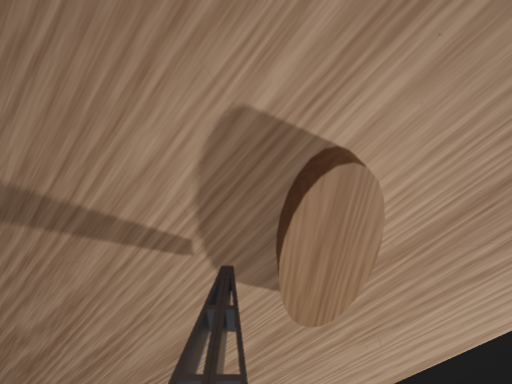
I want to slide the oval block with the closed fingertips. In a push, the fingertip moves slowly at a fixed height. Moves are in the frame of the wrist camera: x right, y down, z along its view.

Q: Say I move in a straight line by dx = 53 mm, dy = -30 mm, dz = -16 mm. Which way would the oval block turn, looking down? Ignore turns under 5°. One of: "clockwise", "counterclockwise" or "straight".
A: clockwise

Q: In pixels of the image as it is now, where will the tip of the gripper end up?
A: [344, 216]

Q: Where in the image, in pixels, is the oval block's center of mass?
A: [322, 246]

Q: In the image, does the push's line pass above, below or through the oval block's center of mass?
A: Above it

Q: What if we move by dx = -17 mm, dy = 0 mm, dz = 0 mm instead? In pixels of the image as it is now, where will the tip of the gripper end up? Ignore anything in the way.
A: [194, 273]
